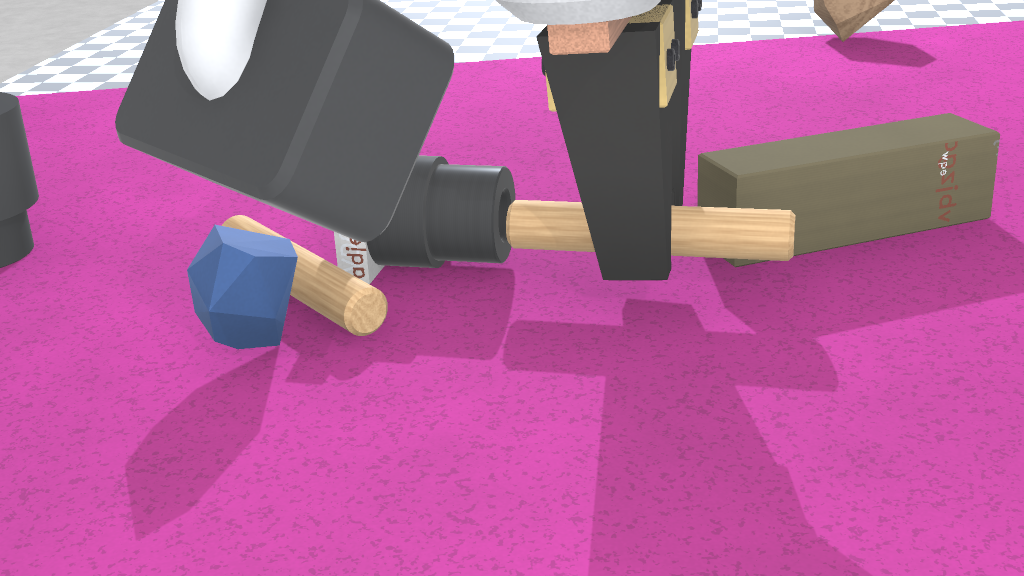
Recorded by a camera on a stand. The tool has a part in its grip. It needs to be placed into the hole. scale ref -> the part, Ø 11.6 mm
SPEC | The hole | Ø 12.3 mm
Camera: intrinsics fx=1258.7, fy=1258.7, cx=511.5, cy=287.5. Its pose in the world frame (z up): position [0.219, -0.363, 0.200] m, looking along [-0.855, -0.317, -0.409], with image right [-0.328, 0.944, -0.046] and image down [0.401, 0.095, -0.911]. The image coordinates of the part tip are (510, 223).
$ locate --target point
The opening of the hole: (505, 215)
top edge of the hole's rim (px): (506, 190)
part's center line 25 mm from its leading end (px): (613, 228)
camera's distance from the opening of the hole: 31.5 cm
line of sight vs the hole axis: 76°
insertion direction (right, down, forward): [-0.97, -0.05, 0.23]
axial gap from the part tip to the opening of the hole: 4.4 mm
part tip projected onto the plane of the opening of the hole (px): (492, 223)
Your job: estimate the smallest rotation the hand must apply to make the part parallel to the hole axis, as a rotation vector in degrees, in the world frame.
[0, 0, 0]
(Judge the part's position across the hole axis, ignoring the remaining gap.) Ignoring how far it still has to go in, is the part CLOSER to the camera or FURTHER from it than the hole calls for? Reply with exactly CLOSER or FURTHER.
CLOSER
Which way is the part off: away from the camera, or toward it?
toward
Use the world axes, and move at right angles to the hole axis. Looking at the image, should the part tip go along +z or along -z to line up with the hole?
-z
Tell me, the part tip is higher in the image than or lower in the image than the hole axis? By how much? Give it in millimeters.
2.1 mm lower
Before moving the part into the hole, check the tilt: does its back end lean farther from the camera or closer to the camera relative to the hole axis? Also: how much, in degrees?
0°
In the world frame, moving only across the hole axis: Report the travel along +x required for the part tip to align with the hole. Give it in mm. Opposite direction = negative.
-11.9
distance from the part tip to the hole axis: 12.2 mm
